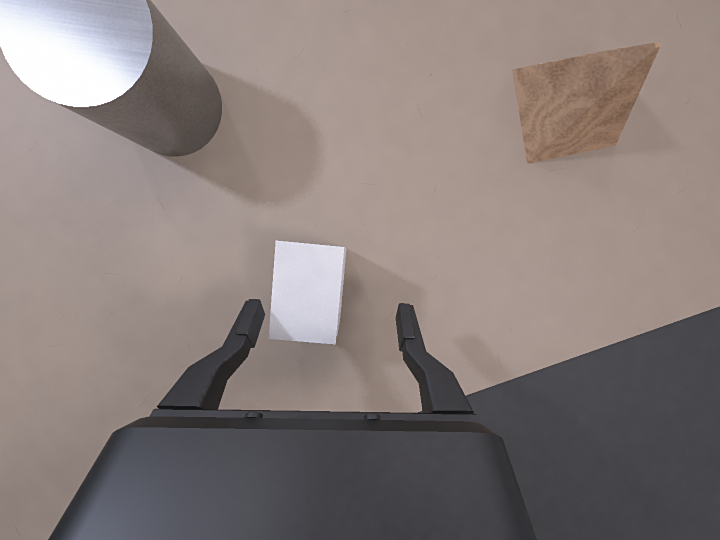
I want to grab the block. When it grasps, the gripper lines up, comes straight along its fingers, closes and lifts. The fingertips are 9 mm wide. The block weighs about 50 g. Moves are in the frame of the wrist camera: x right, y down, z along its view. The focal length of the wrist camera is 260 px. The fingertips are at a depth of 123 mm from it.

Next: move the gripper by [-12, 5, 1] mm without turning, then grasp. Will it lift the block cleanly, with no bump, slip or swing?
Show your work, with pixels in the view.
Open fingertips: [237, 317] and [370, 321]
Their height above the table: 36 mm
Way in: clear.
The fingers overlap it by 9 mm from their tips.
Width at the pads: 31 mm
Once gripped, the pads press on it head-on.
Weight: about 50 g
Center of mass: [312, 287]
The pads can hold that.
Answer: Yes

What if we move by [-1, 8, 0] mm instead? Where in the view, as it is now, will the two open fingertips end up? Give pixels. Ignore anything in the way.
[260, 324] and [393, 328]

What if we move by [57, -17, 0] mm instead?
[383, 270] and [515, 274]

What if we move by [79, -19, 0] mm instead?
[431, 265] and [562, 270]
